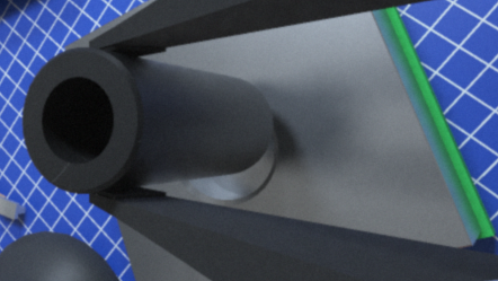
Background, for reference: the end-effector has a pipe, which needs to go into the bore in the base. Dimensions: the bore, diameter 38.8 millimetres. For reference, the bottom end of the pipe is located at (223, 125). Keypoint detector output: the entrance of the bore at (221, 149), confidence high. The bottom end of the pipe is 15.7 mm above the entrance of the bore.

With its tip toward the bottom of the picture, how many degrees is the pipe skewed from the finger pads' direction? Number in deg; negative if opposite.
1

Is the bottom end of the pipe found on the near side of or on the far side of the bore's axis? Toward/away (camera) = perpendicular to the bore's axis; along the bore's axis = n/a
Near side

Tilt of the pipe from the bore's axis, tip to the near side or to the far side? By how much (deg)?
1° to the far side

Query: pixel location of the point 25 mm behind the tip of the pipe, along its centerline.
(194, 124)

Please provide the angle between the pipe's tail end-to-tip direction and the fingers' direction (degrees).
57

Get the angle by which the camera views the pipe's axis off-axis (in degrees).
21

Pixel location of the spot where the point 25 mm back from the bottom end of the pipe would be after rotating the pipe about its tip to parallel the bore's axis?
(192, 125)

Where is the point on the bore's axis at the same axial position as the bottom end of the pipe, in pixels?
(203, 150)

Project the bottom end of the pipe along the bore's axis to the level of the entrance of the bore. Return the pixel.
(240, 125)
